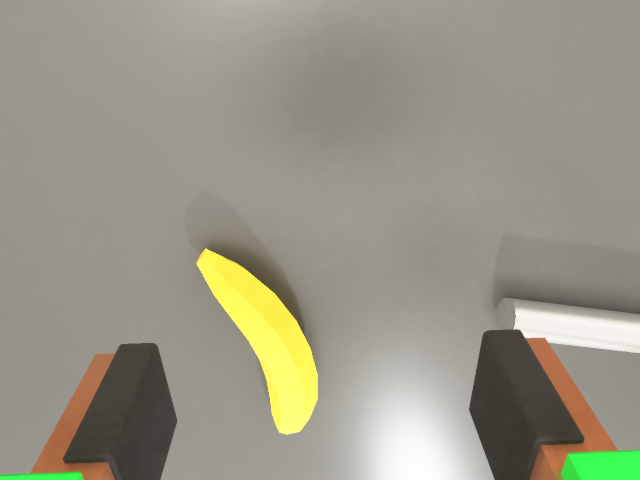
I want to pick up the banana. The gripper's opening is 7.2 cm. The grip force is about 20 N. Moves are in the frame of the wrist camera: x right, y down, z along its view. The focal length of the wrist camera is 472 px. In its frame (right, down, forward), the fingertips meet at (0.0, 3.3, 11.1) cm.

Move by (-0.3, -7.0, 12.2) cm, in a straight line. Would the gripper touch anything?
Yes
